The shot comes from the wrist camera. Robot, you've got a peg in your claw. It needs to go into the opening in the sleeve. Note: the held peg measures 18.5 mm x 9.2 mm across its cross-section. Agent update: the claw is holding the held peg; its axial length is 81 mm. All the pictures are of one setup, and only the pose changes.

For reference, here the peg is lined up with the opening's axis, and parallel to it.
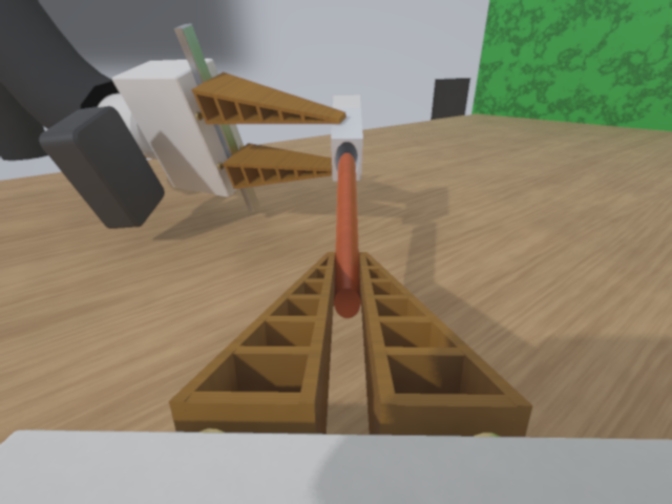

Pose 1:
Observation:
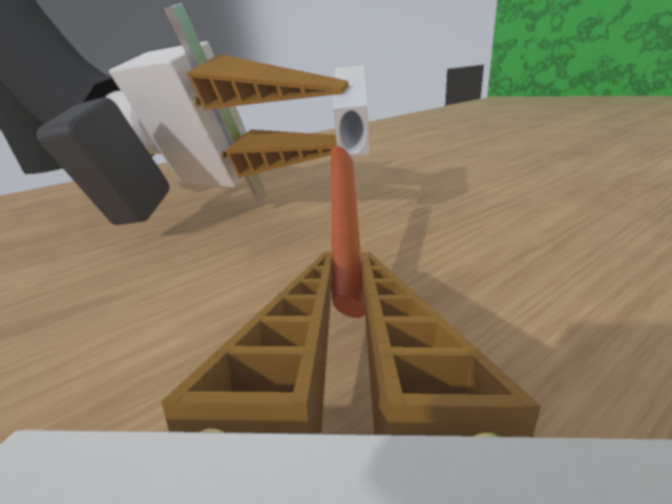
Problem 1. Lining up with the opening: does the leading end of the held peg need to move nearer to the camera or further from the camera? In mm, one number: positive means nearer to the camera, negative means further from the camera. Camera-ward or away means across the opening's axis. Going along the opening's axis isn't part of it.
10.9

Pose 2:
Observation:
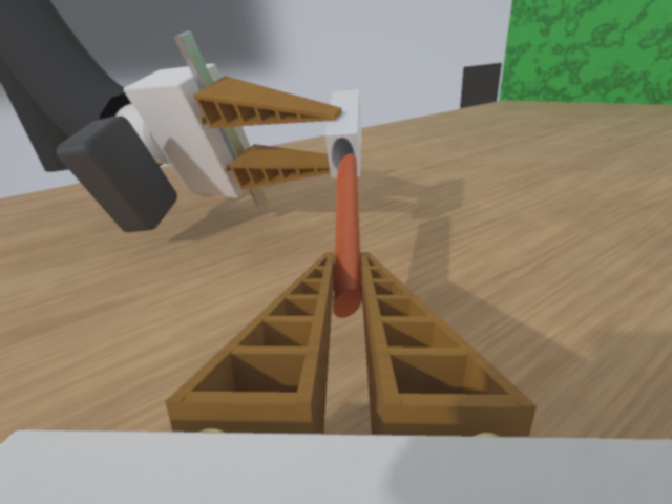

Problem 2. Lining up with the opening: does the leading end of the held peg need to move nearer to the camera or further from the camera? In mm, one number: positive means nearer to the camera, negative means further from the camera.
2.1

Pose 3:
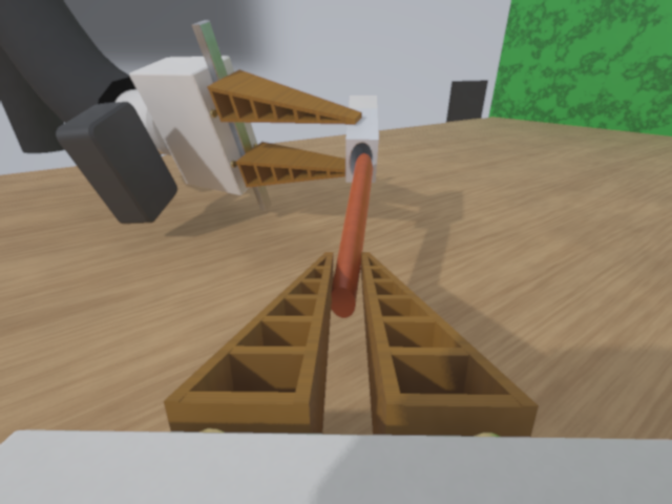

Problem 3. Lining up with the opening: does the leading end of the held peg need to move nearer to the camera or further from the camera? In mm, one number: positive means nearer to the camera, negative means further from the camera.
1.7

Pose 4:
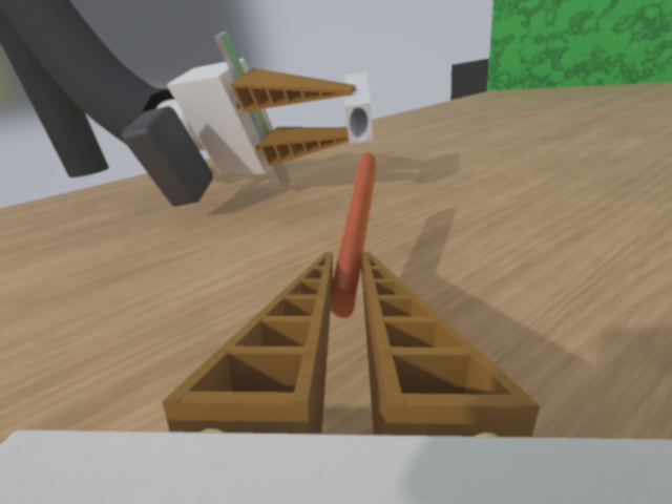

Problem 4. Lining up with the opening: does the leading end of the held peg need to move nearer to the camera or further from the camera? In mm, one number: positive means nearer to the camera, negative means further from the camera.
-6.7

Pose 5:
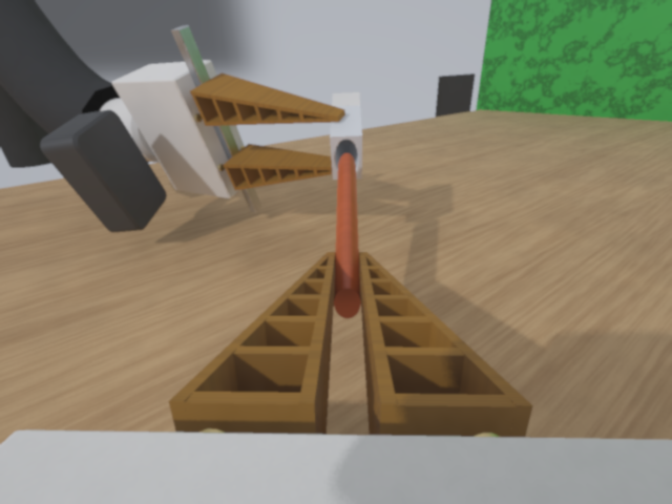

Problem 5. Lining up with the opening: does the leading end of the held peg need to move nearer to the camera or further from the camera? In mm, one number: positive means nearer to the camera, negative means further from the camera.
2.0

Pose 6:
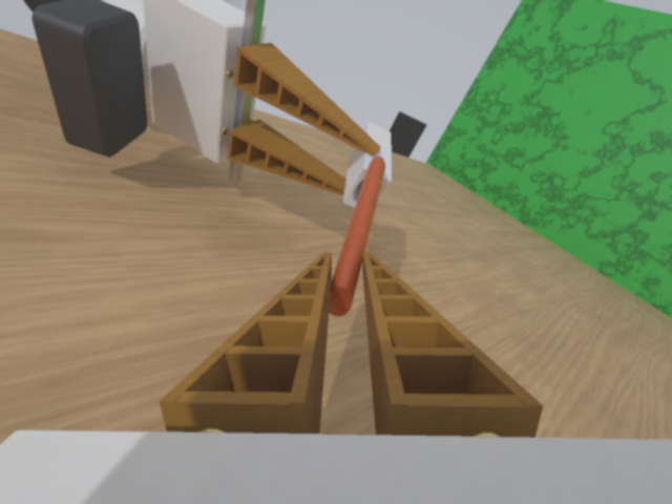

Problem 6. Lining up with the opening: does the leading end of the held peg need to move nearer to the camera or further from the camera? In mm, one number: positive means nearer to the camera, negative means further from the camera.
-13.6

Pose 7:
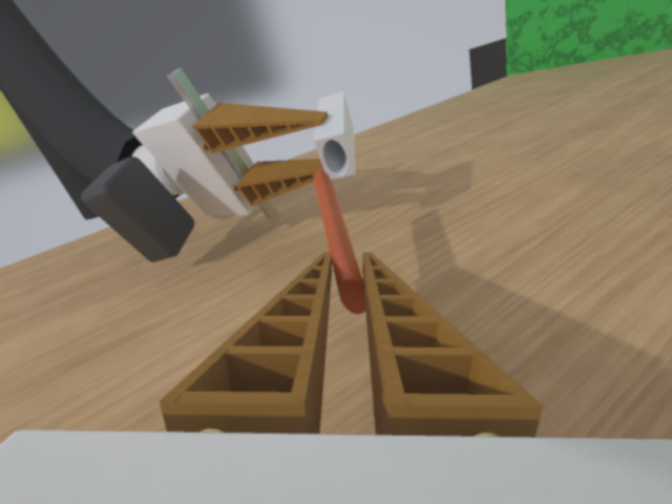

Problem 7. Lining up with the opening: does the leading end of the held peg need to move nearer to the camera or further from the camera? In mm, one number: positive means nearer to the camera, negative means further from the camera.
8.3
